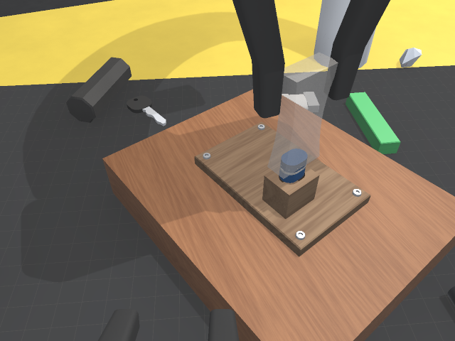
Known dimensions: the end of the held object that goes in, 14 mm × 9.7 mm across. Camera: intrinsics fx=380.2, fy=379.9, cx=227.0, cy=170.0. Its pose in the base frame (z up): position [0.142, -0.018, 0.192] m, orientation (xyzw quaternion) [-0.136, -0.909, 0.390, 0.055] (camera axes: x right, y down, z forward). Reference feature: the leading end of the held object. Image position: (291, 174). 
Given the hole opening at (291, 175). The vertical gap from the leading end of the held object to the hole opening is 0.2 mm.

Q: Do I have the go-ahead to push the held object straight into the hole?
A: Yes. It's lined up and straight, so guide it straight in.
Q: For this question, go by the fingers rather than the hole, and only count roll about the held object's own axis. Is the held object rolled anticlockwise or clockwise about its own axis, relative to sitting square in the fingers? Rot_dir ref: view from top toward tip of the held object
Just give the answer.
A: anticlockwise
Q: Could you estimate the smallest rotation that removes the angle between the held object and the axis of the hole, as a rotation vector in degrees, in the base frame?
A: [0, 0, 0]
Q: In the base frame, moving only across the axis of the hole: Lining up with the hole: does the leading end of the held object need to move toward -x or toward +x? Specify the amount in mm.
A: -x, 0.1 mm
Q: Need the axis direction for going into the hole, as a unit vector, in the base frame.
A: [0.00, 0.00, -1.00]
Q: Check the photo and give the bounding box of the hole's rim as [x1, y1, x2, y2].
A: [278, 166, 305, 184]
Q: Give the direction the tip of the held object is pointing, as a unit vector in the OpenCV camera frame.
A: [0.00, 0.73, 0.69]
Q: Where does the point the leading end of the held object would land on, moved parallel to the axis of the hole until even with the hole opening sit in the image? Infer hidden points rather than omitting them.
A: (291, 175)
